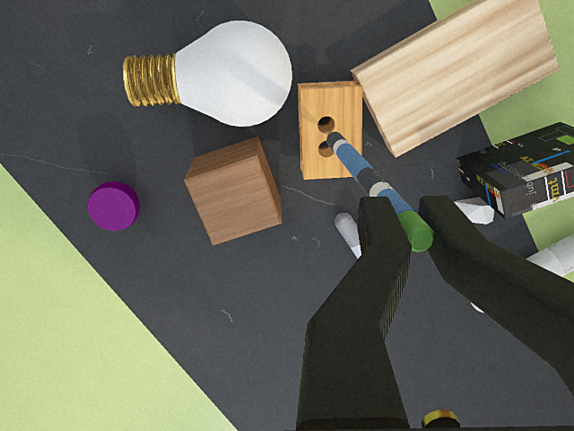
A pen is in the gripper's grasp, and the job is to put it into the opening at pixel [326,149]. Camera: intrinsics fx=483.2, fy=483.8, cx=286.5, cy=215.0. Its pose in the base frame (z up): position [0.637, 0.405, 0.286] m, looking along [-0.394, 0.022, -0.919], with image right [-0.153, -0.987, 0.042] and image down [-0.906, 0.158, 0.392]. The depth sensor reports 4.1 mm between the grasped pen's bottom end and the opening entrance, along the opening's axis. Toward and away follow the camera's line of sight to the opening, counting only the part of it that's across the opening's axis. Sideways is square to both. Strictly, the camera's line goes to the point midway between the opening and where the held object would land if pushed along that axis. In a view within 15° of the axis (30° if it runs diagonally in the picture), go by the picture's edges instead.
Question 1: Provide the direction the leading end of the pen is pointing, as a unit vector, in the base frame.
[0.02, 0.08, -1.00]

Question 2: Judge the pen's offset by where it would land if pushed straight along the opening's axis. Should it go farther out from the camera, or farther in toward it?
Farther out from the camera, 9.7 mm.

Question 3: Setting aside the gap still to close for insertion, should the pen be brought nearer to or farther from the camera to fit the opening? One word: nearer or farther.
farther

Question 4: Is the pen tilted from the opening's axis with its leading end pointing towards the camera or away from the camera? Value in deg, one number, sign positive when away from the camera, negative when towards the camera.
-2

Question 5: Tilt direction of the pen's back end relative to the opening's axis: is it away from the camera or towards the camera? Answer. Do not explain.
away

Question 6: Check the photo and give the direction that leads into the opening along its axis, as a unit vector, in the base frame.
[0.00, 0.00, -1.00]

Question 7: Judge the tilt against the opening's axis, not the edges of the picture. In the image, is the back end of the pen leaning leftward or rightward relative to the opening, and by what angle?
Rightward, 4°

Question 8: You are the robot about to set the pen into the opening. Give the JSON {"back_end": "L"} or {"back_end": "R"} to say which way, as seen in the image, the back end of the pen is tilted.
{"back_end": "R"}

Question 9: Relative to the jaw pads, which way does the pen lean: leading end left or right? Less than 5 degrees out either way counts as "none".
left
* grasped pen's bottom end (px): (327, 131)
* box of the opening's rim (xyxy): [318, 140, 335, 157]
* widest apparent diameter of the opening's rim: 17 px
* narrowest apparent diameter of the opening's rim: 17 px
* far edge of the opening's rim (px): (330, 156)
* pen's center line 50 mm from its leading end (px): (350, 158)
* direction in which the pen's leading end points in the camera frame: [-0.13, -0.39, 0.91]
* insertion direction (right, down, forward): [-0.04, -0.39, 0.92]
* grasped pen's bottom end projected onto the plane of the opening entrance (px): (326, 129)
